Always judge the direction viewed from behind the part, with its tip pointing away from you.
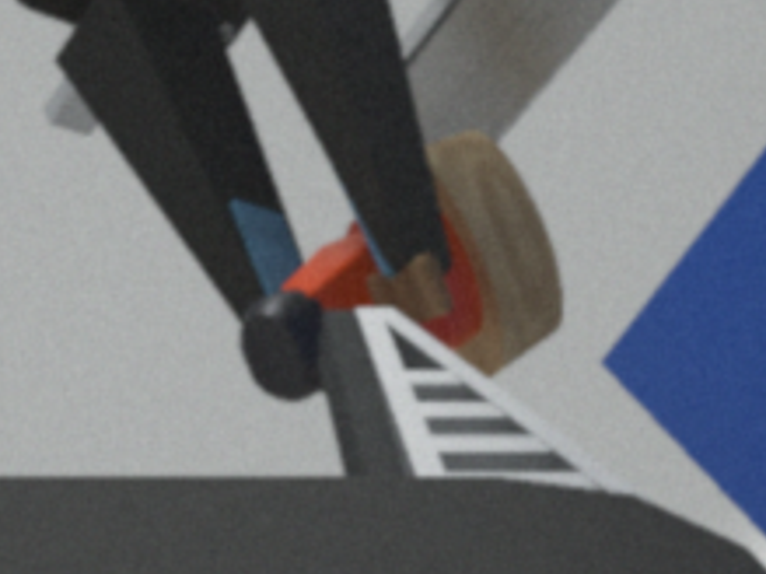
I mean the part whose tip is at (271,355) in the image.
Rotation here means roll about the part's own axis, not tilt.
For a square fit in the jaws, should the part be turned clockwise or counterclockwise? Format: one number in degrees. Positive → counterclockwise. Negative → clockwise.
-24.3
